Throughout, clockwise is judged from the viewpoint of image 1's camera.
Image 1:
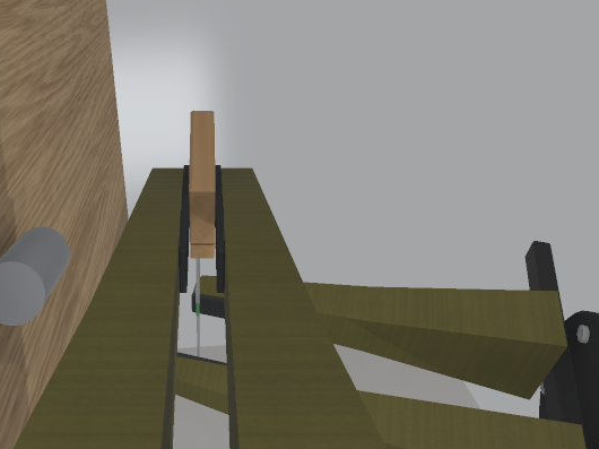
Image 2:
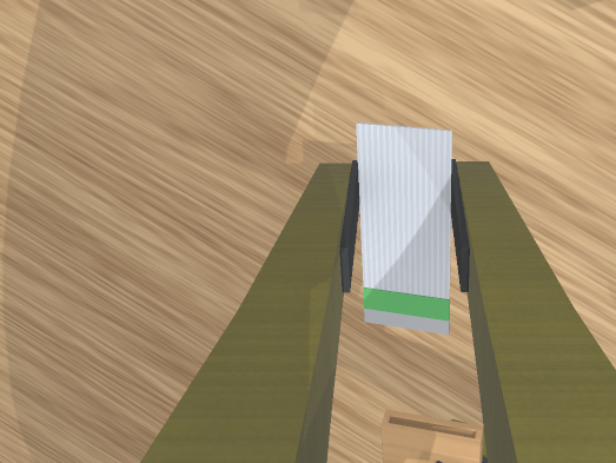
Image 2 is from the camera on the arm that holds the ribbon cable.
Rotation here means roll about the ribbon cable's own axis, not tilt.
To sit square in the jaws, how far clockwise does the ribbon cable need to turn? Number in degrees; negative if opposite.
13
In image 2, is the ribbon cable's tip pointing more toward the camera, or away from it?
away
